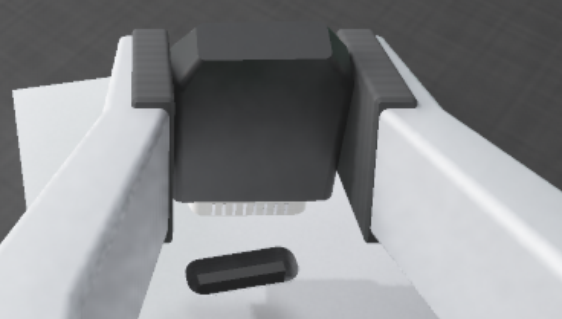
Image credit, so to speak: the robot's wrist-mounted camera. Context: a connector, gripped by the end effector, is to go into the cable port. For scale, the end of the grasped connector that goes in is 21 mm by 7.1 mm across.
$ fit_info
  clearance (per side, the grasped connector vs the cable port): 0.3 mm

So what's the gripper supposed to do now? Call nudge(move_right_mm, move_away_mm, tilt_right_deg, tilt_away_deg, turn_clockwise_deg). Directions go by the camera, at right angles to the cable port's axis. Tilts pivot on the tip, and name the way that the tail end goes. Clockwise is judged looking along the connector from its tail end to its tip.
nudge(0.5, -1.9, 0, 3, -10)
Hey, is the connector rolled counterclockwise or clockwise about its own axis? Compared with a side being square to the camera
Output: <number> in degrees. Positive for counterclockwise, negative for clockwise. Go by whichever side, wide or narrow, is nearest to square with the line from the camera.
9
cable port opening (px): [241, 270]
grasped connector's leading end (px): [247, 198]
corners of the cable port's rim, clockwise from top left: [182, 261], [290, 244], [302, 278], [190, 297]
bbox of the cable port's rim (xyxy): [182, 244, 302, 297]
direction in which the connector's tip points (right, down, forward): [0.02, 0.71, 0.70]
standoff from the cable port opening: 20 mm
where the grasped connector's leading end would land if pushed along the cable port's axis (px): [240, 261]
